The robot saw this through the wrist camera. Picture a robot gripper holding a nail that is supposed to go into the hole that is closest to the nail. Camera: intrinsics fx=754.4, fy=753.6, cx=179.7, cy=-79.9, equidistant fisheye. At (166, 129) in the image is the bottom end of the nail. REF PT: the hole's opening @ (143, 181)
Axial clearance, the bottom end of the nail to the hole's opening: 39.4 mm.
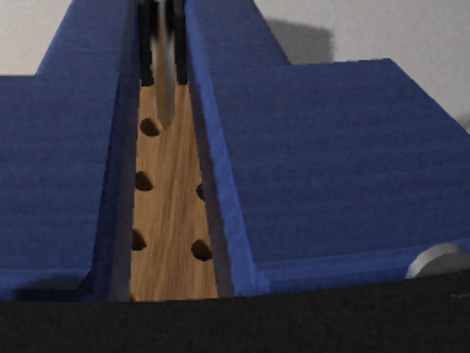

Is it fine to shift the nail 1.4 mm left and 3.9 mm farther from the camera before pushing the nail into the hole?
No. Swing the nail's top 10° right and 3° farther from the camera, pivoting on its lower end. Then make that move, and slide it straight in.
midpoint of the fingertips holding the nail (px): (161, 15)
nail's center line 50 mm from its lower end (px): (161, 10)
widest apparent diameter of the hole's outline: 24 px
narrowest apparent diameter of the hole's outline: 20 px
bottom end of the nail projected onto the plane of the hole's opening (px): (144, 192)
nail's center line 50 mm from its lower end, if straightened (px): (204, 11)
